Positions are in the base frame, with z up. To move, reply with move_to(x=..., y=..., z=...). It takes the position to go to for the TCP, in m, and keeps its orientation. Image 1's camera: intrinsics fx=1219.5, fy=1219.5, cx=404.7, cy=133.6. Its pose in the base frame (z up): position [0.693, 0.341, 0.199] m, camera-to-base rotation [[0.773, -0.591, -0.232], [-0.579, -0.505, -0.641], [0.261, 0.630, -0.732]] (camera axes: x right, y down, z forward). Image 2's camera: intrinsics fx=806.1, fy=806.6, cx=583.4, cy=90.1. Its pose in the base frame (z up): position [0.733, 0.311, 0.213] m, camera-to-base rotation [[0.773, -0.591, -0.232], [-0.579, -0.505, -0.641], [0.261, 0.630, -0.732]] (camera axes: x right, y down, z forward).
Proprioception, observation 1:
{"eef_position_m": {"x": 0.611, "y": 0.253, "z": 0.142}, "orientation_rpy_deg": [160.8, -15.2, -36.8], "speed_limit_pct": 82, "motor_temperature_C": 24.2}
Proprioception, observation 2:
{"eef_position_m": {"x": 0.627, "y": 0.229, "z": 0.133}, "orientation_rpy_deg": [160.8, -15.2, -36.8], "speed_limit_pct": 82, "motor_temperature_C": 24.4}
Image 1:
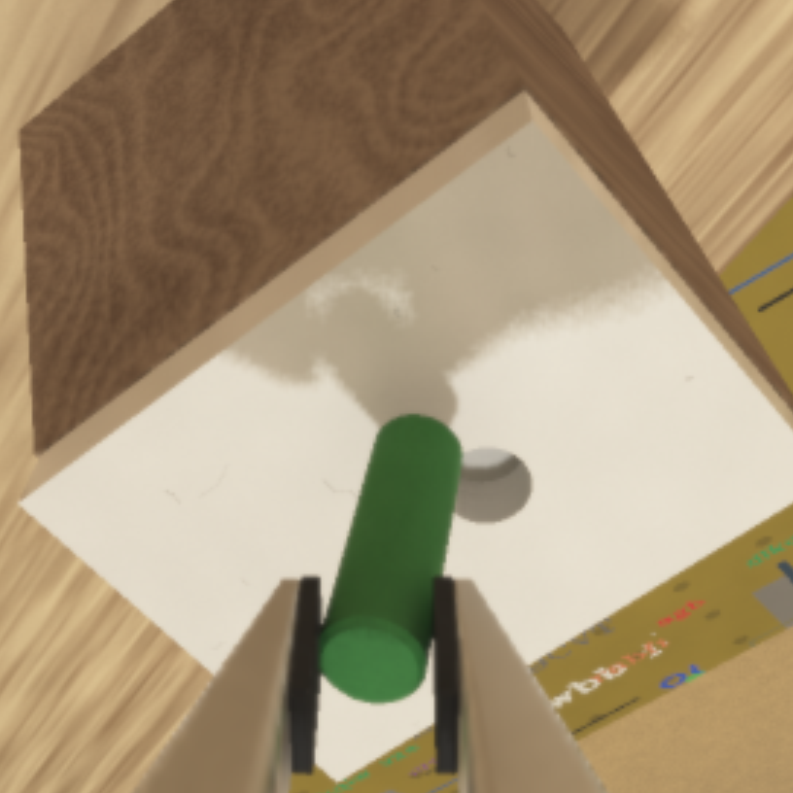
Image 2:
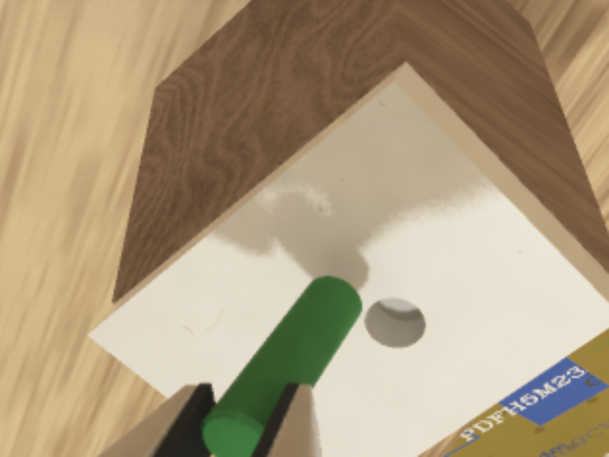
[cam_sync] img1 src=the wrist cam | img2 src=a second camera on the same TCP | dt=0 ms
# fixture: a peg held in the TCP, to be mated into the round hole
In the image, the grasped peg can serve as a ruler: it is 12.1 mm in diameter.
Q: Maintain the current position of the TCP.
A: move_to(x=0.627, y=0.229, z=0.133)
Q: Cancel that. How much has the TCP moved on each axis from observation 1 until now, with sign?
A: {"x": 0.016, "y": -0.024, "z": -0.009}
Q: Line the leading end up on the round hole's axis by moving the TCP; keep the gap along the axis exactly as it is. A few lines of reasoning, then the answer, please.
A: Now at {"x": 0.627, "y": 0.229, "z": 0.133}
Move by {"x": 0.000, "y": -0.013, "z": 0.006}
x: 0.627 + 0.000 = 0.627
y: 0.229 - 0.013 = 0.216
z: 0.133 + 0.006 = 0.139
Answer: move_to(x=0.627, y=0.216, z=0.139)
